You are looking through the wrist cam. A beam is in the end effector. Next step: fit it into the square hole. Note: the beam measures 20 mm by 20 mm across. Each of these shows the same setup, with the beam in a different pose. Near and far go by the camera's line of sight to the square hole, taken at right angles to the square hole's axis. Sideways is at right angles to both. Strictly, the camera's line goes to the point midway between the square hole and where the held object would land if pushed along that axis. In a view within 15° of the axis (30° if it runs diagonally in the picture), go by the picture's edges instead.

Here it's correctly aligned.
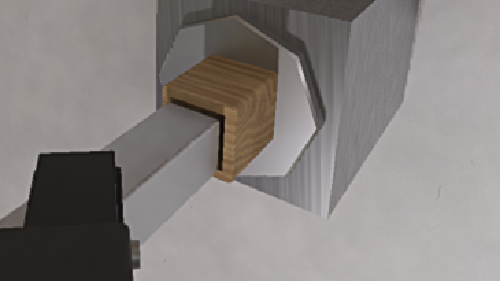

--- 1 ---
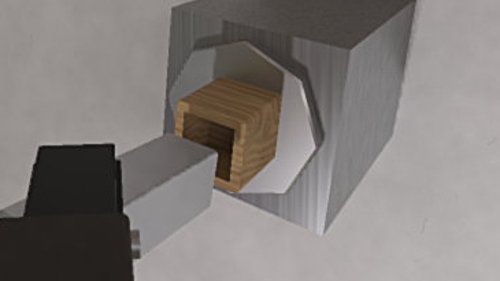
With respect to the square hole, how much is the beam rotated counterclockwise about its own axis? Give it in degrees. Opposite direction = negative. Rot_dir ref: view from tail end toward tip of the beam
0.0
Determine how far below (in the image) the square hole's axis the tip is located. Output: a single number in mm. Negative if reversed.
+2
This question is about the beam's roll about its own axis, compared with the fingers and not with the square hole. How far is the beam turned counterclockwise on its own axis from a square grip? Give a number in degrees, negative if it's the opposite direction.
-0.1
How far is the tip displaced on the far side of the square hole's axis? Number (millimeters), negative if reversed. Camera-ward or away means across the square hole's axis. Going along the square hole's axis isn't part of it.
-2
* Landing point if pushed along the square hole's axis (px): (214,149)
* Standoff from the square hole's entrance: 18 mm

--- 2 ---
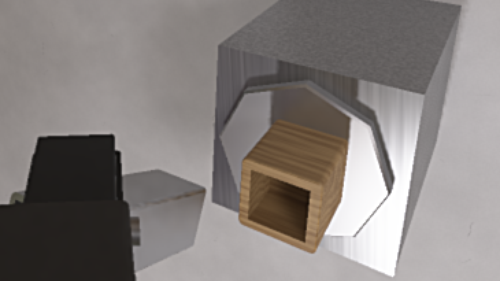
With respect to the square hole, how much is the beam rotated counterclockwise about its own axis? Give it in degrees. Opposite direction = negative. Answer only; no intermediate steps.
0.0
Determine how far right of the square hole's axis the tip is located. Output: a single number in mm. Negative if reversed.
-26
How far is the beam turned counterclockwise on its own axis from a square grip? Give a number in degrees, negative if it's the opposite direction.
-0.2
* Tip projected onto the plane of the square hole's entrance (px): (203,174)
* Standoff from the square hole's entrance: 22 mm

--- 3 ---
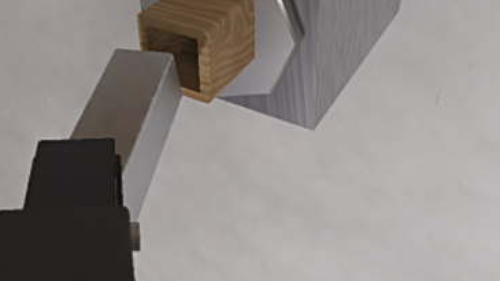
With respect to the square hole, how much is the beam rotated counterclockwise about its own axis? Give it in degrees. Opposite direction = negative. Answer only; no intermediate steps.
0.0
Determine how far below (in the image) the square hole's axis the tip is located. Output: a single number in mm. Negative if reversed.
-1
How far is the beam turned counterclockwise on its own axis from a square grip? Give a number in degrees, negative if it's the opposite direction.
+4.5
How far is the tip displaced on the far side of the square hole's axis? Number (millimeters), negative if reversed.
+1
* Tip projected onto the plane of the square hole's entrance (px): (167,57)
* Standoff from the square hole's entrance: 11 mm

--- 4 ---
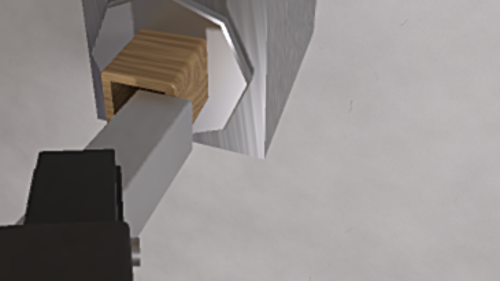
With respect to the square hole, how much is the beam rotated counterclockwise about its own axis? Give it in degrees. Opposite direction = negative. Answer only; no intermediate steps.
0.0
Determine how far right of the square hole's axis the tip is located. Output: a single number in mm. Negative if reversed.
+9
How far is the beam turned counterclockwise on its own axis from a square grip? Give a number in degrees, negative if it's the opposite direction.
+0.8
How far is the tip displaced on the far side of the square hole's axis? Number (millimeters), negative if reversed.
-6
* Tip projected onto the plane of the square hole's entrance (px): (167,116)
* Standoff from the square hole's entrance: 2 mm

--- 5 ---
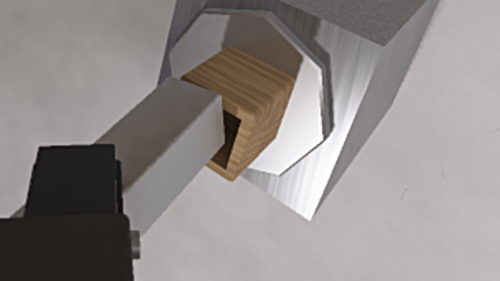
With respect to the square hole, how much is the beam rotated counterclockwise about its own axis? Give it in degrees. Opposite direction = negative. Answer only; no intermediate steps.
+12.8
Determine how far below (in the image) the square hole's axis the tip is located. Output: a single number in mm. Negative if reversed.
-7
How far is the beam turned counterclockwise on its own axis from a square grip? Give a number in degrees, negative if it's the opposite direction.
-0.2
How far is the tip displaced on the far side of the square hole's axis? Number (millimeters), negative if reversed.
-6
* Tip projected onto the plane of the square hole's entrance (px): (204,103)
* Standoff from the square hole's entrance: 5 mm

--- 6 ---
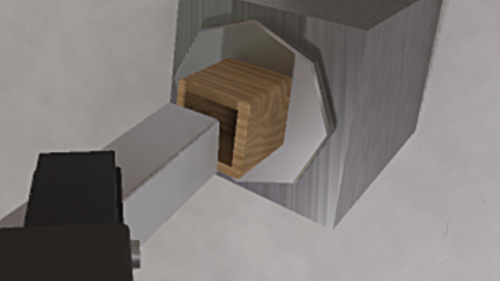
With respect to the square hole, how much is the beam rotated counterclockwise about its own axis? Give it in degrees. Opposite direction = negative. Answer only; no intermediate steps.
+0.7
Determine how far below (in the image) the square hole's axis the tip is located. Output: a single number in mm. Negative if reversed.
0
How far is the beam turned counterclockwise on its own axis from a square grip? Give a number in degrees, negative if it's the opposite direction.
0.0
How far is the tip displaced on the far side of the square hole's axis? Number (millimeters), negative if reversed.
0
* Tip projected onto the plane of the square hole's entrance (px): (207,127)
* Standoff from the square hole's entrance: 10 mm

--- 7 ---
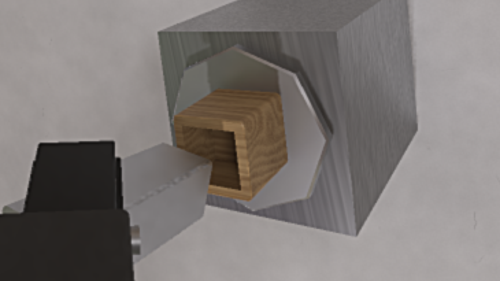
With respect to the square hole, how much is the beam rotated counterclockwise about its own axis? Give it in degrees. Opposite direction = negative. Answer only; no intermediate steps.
-13.0
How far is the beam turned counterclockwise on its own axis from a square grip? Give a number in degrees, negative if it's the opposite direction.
-0.4
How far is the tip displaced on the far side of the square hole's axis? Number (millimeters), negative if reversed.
+6
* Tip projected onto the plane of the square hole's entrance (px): (199,164)
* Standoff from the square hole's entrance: 12 mm
